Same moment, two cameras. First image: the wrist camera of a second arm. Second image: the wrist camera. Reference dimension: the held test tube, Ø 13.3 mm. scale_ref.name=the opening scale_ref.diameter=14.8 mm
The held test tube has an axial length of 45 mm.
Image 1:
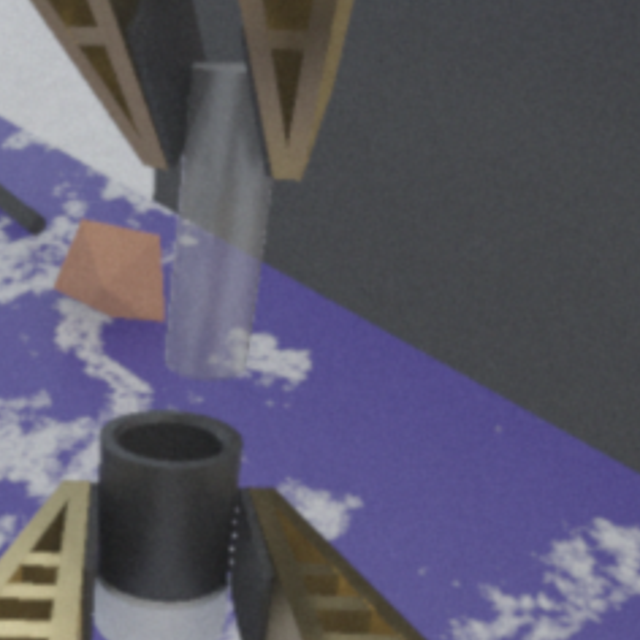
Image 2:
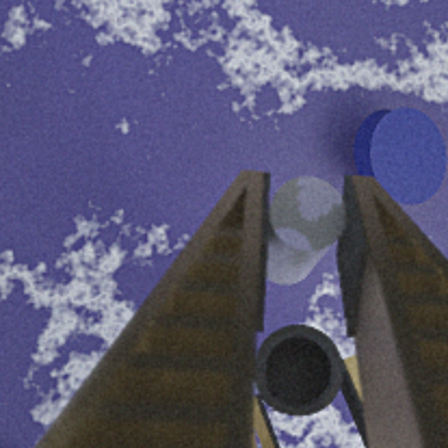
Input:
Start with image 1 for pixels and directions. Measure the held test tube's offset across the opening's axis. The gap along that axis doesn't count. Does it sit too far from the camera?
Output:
Yes.
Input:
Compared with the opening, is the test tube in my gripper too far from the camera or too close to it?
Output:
It's too far from the camera.
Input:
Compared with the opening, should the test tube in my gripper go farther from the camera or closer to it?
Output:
It should go closer to the camera.
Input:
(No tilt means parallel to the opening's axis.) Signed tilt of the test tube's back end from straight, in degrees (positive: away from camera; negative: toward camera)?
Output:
-3°
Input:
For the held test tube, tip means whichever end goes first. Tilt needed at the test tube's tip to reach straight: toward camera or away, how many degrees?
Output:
Toward, 3°
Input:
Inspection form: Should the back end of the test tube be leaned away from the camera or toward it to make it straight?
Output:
The back end should be leaned 3° away from the camera.
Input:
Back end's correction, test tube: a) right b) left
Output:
b
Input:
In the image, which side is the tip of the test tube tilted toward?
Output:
Left
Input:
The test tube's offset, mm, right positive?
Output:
4 mm
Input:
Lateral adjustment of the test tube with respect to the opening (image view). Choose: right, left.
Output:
Left
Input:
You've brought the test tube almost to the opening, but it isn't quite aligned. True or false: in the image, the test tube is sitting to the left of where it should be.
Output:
False
